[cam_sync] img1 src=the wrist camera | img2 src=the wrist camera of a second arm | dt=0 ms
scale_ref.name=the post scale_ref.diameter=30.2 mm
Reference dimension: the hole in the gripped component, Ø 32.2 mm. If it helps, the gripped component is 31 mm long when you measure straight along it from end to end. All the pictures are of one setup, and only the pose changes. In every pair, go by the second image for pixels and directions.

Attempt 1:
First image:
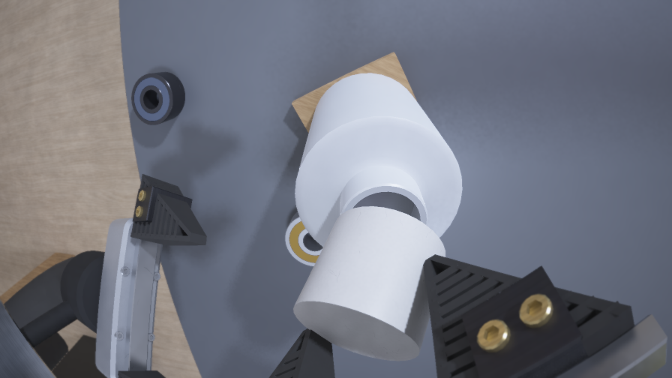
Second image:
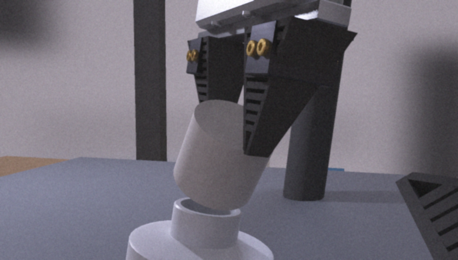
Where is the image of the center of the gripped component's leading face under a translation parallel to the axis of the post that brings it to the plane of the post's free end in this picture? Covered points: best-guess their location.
(208, 206)

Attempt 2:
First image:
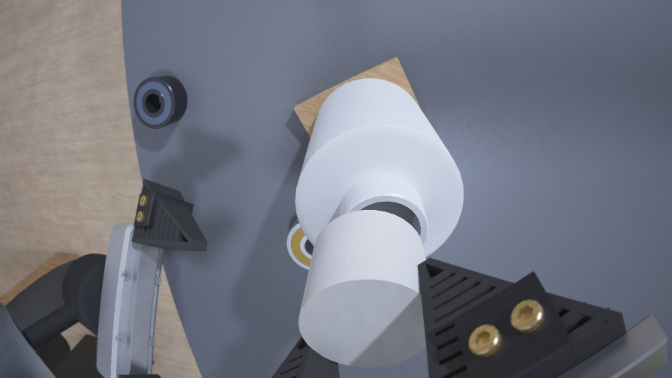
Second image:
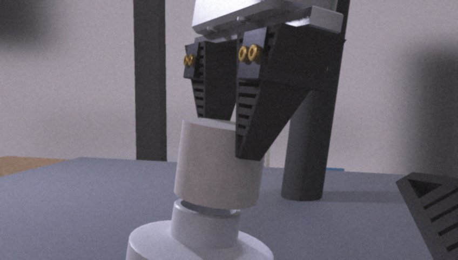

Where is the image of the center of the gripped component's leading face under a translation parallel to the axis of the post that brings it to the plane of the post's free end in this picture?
(213, 211)

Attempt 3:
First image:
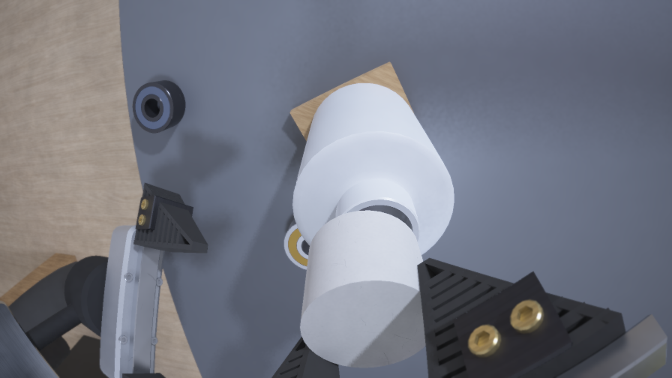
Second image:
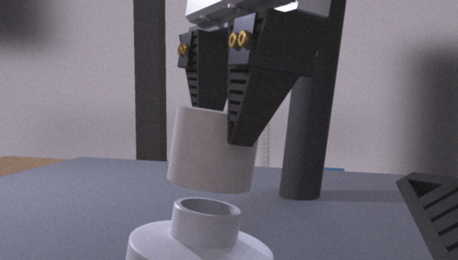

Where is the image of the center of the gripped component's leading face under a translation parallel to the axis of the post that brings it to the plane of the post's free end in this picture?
(204, 209)

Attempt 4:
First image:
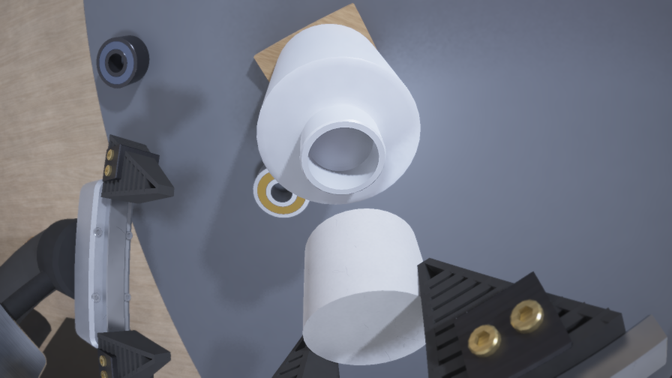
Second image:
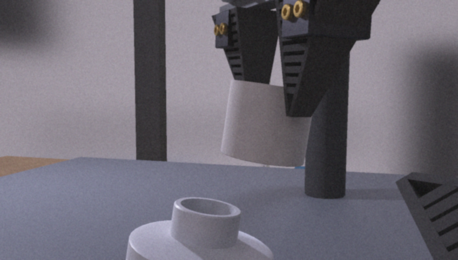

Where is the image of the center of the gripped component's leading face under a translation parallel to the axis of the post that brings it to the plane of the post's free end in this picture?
(252, 215)
